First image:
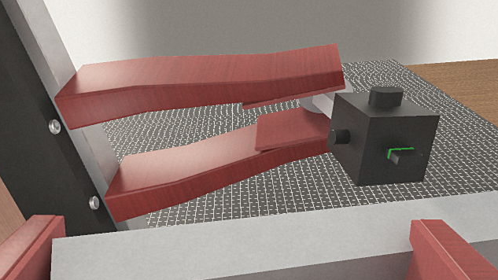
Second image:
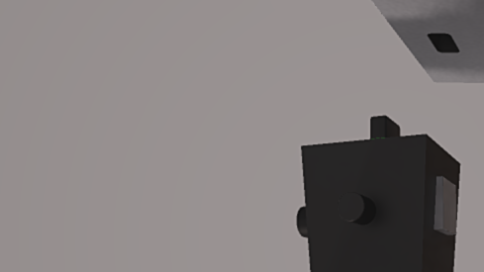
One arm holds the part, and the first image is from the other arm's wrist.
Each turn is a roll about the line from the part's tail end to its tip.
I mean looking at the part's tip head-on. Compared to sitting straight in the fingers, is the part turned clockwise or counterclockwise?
clockwise
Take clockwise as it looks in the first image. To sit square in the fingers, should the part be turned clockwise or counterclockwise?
counterclockwise
